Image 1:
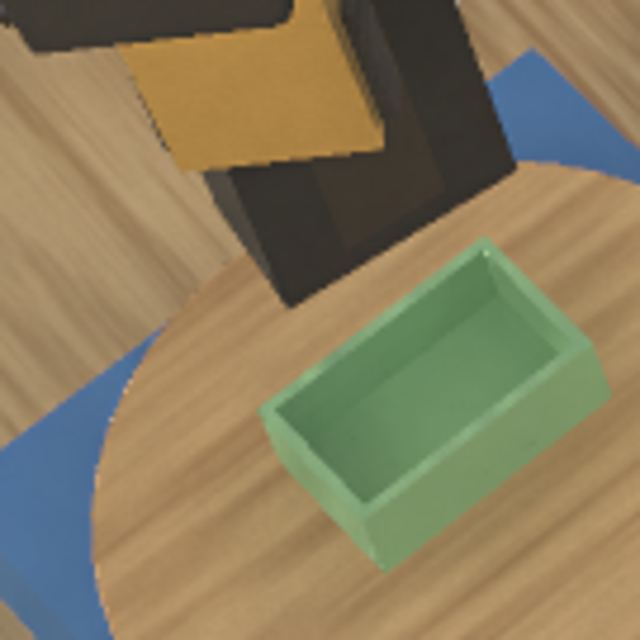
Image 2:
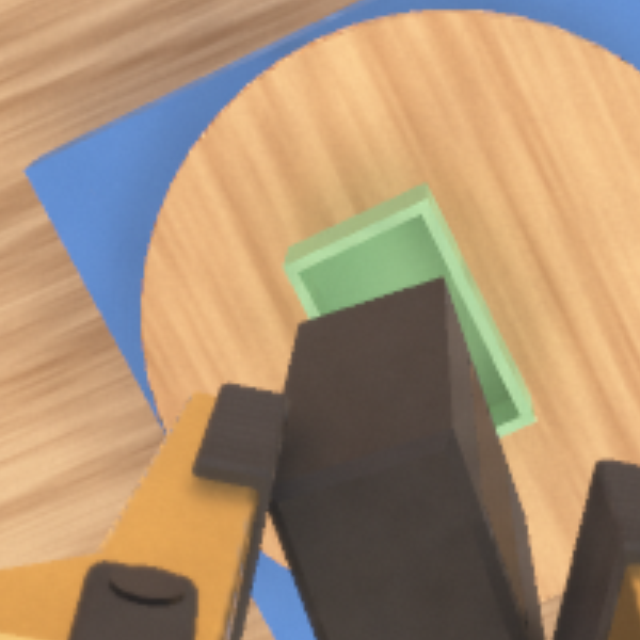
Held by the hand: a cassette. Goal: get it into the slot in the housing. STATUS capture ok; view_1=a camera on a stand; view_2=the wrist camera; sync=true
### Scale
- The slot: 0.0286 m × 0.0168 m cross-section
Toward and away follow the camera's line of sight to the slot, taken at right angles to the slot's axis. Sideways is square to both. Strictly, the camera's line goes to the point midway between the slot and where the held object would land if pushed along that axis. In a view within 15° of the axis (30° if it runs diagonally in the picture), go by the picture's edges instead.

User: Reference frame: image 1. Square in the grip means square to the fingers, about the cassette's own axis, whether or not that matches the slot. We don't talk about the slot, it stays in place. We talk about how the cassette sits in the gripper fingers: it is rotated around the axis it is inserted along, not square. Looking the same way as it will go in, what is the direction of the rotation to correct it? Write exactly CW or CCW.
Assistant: CW

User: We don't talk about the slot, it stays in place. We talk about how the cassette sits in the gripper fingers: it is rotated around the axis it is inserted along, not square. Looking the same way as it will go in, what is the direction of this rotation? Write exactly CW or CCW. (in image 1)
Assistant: CCW

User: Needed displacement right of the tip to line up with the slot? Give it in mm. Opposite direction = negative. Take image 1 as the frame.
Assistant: -1.9

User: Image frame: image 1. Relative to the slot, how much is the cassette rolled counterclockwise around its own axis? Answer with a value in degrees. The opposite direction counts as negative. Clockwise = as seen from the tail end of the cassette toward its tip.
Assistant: -7

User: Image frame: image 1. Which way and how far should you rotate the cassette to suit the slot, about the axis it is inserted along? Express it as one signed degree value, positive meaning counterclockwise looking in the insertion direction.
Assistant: +7°

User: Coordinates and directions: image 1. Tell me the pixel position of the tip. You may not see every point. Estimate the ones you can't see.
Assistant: [370, 195]

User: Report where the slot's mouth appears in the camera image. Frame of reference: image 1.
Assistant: [424, 376]

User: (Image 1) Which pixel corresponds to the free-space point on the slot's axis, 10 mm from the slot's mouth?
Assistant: [404, 327]

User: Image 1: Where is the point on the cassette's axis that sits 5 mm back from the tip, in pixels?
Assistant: [359, 169]

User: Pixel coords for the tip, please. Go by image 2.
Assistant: [413, 417]

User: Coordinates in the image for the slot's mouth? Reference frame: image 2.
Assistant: [410, 344]

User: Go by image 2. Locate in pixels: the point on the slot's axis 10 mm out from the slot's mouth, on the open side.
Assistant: [410, 367]

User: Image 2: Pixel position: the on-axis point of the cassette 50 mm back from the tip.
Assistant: [412, 611]

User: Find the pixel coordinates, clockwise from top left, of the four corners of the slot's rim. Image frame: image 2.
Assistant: [297, 272], [421, 213], [520, 416], [399, 472]

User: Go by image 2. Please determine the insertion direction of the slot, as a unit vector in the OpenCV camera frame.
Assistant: [0.00, -0.22, 0.97]

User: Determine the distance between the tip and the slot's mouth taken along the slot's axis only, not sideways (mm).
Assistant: 35.4 mm

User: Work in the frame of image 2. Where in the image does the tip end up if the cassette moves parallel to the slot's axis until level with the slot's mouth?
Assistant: [414, 329]

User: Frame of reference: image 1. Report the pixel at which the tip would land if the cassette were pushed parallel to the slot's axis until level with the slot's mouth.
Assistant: [442, 374]

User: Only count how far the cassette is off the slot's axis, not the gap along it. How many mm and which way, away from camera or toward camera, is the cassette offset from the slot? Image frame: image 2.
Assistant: 2.0 mm toward the camera.

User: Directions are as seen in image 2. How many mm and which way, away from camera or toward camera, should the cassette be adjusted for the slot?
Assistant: 2.0 mm away from the camera.

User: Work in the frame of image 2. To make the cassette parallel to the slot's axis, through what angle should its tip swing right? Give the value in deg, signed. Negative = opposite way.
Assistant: 0
